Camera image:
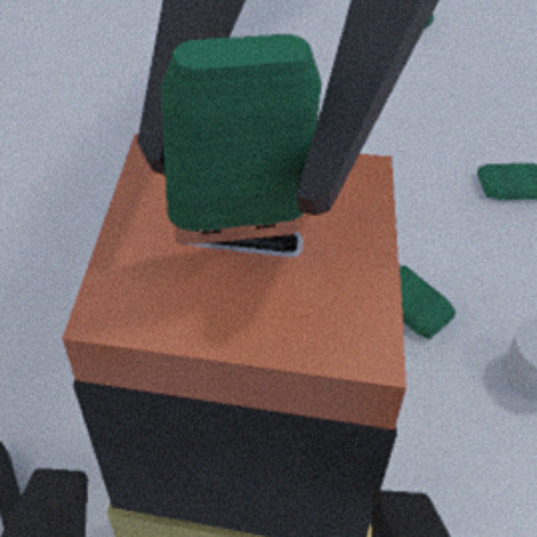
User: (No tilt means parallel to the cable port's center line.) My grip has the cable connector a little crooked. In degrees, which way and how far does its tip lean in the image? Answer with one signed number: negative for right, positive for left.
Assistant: 2°

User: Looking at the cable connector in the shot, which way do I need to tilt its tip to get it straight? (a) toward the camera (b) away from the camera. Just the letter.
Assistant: b

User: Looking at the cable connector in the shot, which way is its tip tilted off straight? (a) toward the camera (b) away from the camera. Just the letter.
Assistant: a

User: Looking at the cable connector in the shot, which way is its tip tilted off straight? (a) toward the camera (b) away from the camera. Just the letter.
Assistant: a

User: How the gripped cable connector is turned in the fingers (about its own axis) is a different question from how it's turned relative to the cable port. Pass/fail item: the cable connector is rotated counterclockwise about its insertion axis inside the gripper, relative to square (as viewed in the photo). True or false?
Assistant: True

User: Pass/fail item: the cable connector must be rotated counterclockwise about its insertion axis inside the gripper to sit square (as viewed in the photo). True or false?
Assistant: False

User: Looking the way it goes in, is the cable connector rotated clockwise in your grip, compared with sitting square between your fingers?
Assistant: No

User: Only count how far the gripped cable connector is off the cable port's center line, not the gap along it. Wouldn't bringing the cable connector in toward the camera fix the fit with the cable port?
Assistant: No

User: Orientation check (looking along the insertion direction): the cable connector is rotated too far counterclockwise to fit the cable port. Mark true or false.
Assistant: True
